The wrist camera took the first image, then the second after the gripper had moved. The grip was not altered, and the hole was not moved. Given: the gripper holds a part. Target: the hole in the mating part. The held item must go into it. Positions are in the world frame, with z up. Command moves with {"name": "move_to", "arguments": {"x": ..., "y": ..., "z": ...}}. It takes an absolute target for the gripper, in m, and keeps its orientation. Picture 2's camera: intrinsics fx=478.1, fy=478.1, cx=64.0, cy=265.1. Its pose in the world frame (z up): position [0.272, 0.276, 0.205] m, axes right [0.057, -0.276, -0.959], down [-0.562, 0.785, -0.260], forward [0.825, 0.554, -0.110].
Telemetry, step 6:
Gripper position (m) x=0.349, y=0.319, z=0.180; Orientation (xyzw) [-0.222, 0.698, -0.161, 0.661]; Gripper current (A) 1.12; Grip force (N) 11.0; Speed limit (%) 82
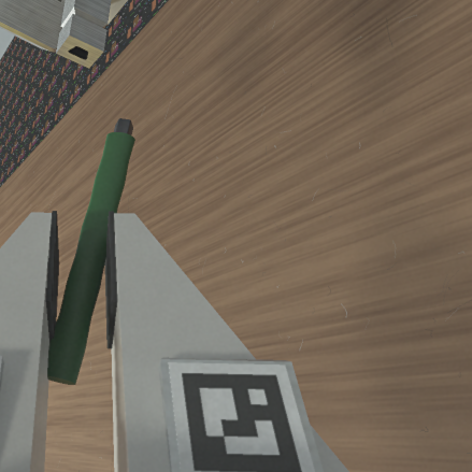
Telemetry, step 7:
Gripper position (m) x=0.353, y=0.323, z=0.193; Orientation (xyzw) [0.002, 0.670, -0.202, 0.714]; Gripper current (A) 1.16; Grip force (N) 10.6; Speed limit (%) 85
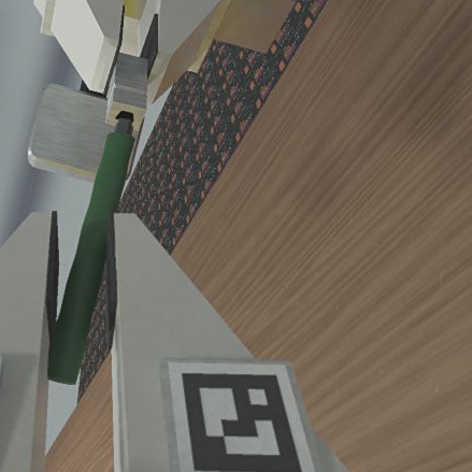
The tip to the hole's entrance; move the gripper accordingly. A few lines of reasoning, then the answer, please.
Now at x=0.353, y=0.323, z=0.193
Move by x=0.010, y=0.001, z=-0.001
x: 0.353 + 0.010 = 0.363
y: 0.323 + 0.001 = 0.324
z: 0.193 - 0.001 = 0.192
Answer: {"name": "move_to", "arguments": {"x": 0.363, "y": 0.324, "z": 0.192}}
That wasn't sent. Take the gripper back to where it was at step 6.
{"name": "move_to", "arguments": {"x": 0.349, "y": 0.319, "z": 0.180}}
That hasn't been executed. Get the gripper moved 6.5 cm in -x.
{"name": "move_to", "arguments": {"x": 0.288, "y": 0.323, "z": 0.193}}
